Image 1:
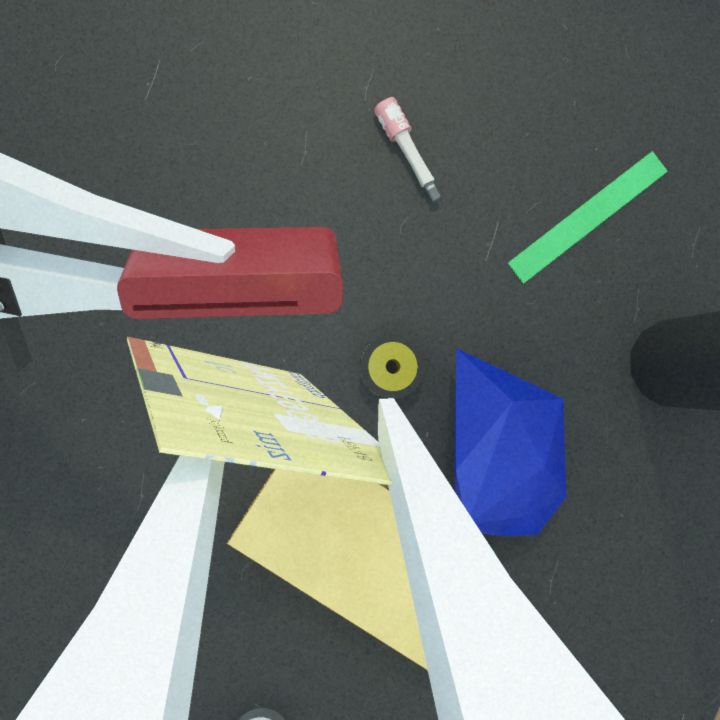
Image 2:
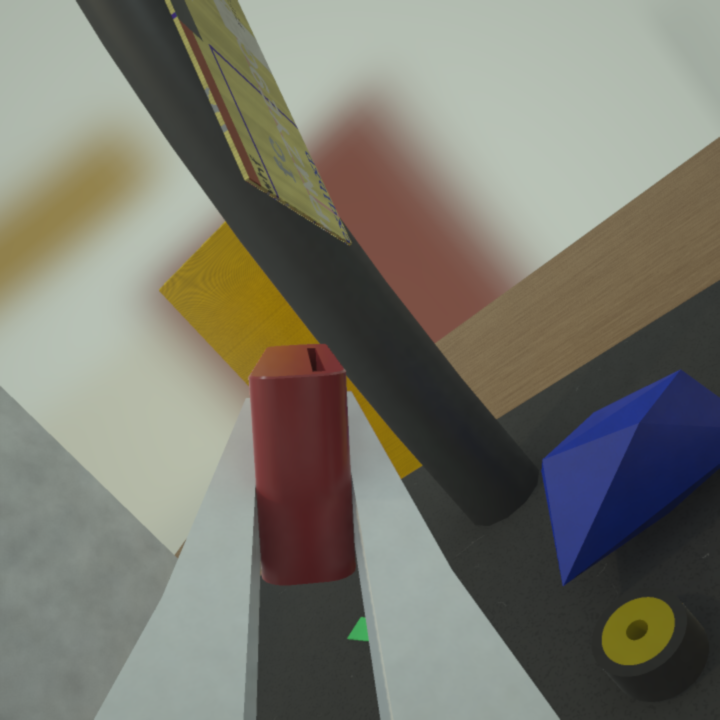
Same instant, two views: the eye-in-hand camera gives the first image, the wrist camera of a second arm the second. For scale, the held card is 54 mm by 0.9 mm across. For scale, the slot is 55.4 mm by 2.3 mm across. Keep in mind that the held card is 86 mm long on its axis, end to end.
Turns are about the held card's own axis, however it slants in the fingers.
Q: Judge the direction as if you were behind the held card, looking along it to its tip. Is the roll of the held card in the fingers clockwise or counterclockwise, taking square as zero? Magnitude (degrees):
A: 19° clockwise
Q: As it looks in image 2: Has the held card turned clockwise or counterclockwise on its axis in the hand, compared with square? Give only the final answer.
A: counterclockwise
